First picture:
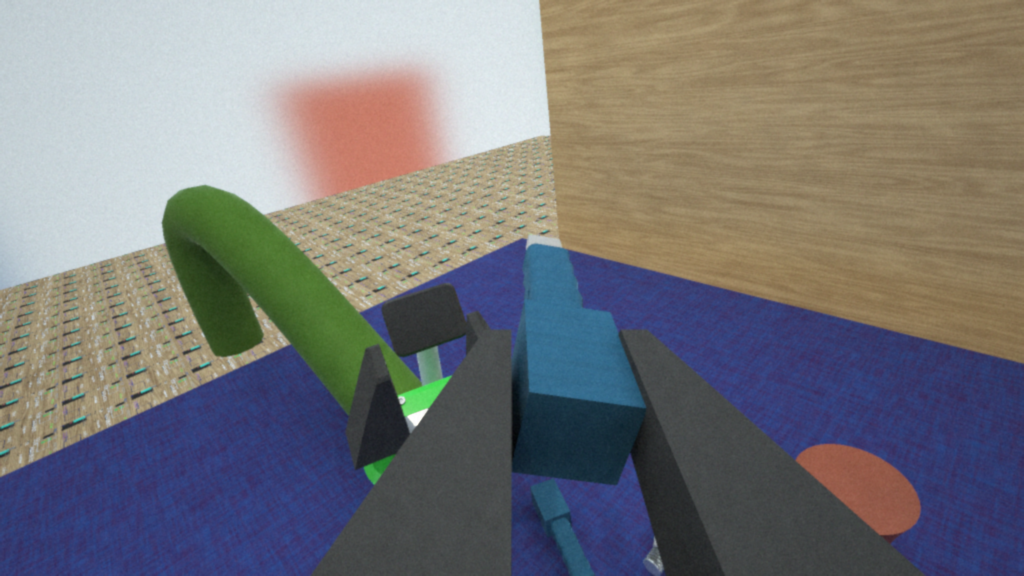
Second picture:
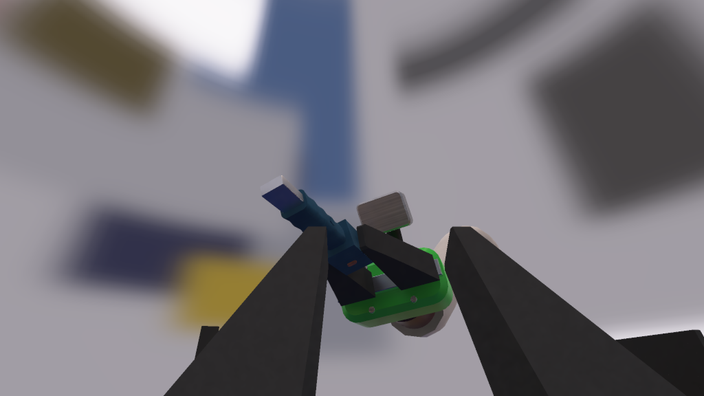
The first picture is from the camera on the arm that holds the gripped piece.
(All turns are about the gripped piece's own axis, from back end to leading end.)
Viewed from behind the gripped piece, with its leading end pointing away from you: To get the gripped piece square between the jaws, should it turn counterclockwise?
Yes

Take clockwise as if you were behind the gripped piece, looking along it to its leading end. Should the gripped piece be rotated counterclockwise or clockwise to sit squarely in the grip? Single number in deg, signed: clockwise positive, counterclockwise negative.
-10

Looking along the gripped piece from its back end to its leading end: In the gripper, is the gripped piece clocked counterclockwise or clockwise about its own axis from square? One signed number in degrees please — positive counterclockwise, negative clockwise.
-10

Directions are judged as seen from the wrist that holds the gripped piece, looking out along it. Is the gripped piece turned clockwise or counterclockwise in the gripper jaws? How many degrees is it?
10° clockwise
